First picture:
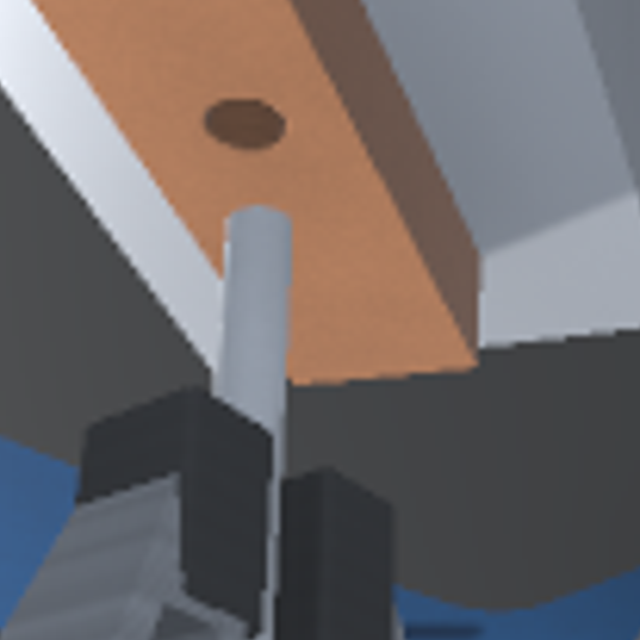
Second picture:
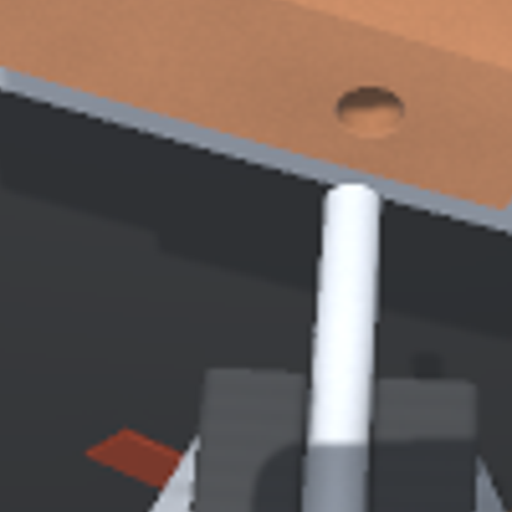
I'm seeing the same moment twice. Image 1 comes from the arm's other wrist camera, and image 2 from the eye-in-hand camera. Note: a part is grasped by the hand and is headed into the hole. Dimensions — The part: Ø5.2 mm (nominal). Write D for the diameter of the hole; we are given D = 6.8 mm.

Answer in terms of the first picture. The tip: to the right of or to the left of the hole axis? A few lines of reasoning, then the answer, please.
Tip at (259, 225), hole at (245, 125)
Gap along the axis ≈ 9.9 mm
Pushed straight in, it lands at (272, 126)
Its miss has a component of 27.2 px right
Scale that way ≈ 12.18 px/mm
Offset = 27.2 / 12.18 = 2.2 mm
So: Right
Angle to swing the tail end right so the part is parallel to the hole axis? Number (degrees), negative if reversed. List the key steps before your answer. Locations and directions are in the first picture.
Tip at (259, 225)
10 mm back along its center line: (253, 333)
If it were straight, that would be at (245, 335)
The difference has a component of 7.6 px right
At about 13.4 px/mm, that's 7.6 / 13.4 = 0.6 mm
Its tail end leans asin(0.6 / 10) = 3° that way, so its tip points left
So: -3
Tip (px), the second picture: (353, 200)
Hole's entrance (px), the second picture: (370, 112)
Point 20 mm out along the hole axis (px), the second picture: (365, 275)
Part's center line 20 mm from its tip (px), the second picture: (341, 386)
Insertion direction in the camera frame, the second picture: [0.05, -0.67, 0.74]
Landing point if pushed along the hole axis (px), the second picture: (356, 124)
